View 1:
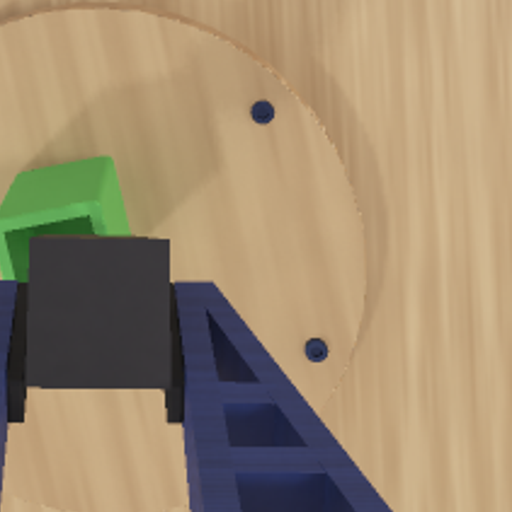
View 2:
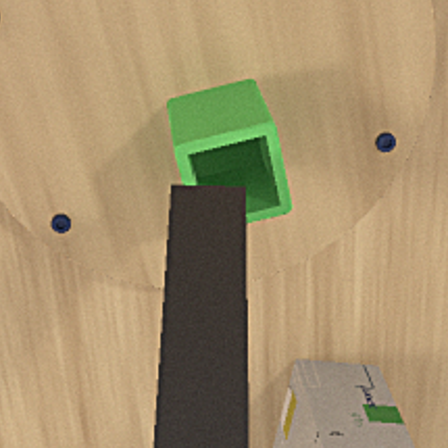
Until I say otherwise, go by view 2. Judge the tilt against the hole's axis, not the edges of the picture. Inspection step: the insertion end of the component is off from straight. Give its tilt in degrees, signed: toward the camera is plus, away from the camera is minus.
18°

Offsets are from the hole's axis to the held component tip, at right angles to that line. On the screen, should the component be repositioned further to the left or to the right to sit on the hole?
It should be repositioned further to the right.

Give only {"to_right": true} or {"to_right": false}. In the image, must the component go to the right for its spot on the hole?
{"to_right": true}

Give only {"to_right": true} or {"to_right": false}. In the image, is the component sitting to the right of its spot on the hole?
{"to_right": false}

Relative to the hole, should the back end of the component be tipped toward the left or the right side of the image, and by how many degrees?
Toward the right side, 11 degrees

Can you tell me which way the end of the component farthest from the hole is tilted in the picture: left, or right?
Left

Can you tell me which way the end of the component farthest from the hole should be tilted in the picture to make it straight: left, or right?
Right

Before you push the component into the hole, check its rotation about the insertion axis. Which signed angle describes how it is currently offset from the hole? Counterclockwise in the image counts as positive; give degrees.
-13°

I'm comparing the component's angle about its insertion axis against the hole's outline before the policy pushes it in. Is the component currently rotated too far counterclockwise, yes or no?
No.

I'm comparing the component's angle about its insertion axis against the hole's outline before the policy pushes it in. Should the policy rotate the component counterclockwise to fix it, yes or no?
Yes.
